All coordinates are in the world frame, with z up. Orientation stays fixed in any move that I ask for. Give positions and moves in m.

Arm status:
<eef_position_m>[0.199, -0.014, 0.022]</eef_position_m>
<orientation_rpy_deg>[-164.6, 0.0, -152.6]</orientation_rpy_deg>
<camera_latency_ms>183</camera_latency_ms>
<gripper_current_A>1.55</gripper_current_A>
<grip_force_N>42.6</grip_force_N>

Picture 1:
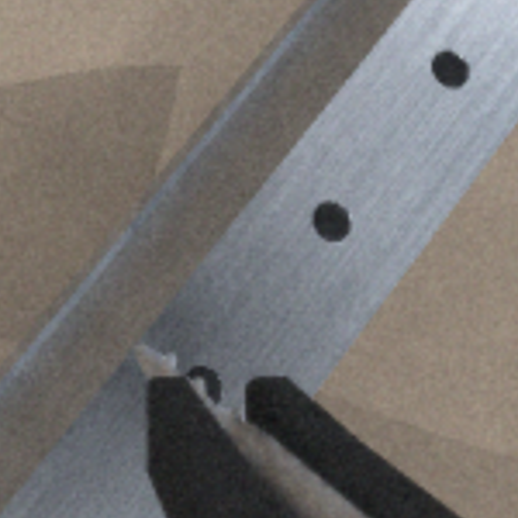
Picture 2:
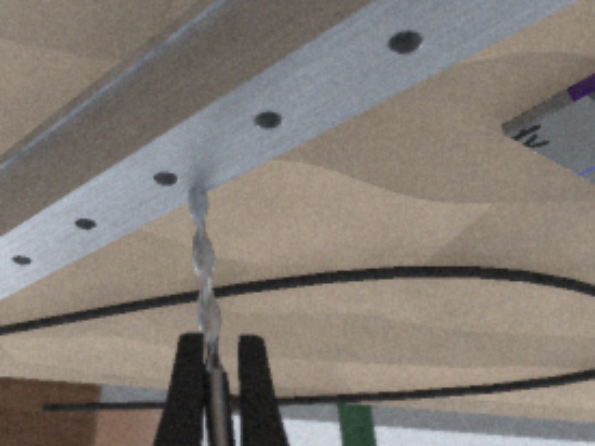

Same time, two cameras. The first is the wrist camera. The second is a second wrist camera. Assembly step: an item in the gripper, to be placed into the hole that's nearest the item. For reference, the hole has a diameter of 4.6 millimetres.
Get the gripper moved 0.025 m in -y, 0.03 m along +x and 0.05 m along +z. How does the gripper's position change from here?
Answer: [0.030, -0.025, 0.050]

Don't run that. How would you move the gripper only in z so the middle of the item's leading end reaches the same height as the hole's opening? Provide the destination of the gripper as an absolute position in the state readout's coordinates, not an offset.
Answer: [0.199, -0.014, 0.022]
